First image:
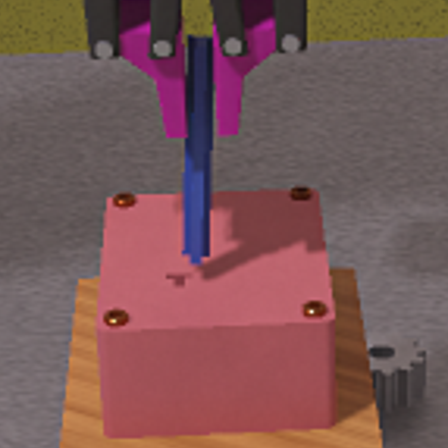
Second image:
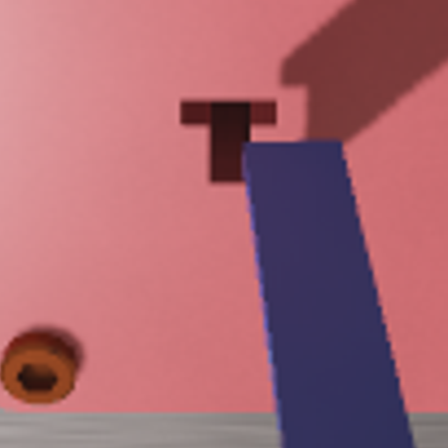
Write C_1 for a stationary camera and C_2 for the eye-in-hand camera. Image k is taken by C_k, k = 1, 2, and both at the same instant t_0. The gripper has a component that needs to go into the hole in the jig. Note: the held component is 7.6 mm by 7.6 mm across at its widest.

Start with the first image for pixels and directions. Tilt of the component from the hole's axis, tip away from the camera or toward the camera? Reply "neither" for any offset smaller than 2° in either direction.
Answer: neither
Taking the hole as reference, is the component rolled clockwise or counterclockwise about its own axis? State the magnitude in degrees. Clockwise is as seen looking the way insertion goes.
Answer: 0°
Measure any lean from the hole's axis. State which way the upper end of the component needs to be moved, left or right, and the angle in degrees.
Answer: Left, 4 degrees
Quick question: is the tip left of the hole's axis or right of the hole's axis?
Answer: right
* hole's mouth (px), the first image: (179, 280)
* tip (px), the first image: (195, 258)
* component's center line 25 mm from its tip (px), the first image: (197, 177)
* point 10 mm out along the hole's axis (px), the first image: (177, 248)
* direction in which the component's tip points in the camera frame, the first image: [-0.06, 0.90, 0.44]
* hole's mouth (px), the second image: (229, 142)
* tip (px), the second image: (291, 183)
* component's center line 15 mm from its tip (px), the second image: (311, 296)
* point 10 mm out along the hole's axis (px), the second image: (228, 208)
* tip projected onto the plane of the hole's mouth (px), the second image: (289, 141)
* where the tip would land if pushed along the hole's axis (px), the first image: (196, 279)
